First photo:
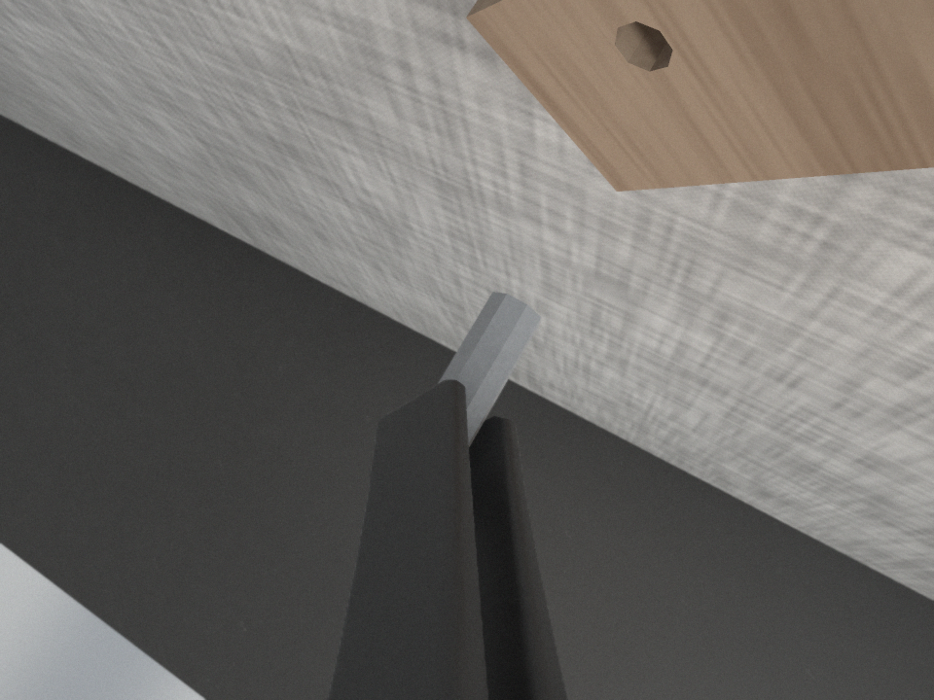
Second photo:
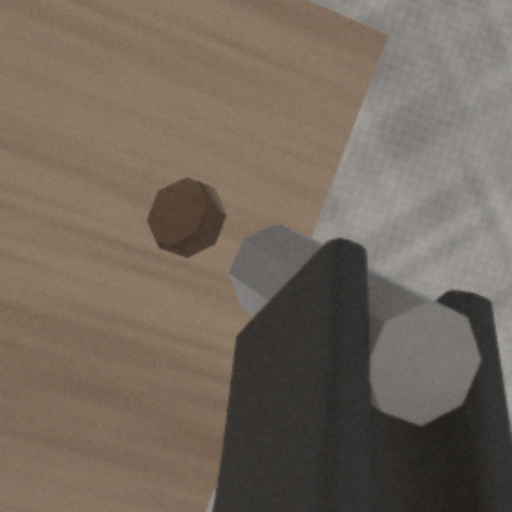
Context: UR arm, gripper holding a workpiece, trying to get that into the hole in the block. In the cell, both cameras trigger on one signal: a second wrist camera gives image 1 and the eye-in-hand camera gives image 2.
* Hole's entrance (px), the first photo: (643, 47)
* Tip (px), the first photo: (516, 307)
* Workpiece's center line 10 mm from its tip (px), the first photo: (480, 369)
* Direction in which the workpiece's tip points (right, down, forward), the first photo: [0.50, -0.84, 0.20]
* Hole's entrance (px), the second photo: (187, 217)
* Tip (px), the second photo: (275, 271)
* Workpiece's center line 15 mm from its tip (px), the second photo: (341, 312)
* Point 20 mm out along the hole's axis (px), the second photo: (239, 250)
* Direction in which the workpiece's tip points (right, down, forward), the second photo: [-0.41, -0.14, 0.90]
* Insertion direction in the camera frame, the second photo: [-0.41, -0.14, 0.90]
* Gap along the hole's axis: 43 mm
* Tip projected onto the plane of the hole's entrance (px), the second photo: (152, 195)
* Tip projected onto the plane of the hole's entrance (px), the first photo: (654, 72)
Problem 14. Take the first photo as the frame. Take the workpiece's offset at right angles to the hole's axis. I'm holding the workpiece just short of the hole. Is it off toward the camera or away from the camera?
It's off away from the camera.
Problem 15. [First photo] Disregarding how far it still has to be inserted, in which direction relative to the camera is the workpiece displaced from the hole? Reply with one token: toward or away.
away
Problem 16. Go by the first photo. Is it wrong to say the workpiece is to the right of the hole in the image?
No
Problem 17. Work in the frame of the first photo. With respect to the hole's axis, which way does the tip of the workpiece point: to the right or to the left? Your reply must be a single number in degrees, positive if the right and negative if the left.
0.0
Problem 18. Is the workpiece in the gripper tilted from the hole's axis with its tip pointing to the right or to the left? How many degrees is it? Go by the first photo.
0.0°
